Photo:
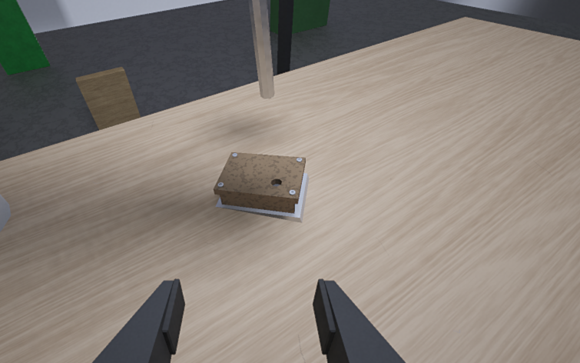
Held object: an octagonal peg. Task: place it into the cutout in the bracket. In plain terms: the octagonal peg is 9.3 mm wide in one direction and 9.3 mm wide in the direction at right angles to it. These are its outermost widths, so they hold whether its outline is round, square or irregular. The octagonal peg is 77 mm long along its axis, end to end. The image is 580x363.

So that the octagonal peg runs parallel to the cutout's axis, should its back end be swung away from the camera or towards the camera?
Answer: Away
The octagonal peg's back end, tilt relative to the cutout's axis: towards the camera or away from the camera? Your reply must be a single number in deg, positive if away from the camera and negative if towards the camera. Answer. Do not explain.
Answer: -4
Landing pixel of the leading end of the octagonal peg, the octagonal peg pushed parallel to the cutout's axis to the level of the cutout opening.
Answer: (274, 183)
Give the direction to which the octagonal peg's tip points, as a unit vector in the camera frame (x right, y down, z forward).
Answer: [0.14, 0.70, 0.70]
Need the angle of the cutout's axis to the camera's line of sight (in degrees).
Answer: 46
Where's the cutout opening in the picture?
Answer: (276, 182)
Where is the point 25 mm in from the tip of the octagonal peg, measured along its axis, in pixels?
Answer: (263, 60)
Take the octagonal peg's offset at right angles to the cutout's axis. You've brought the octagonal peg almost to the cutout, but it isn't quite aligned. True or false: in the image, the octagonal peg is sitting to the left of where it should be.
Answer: True
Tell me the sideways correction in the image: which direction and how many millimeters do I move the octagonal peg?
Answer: Right, 1.4 mm
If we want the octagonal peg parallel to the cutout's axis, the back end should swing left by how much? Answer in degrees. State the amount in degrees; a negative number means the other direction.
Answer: -1
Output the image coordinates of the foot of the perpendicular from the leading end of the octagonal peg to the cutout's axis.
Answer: (269, 94)
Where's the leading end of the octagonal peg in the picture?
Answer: (267, 95)
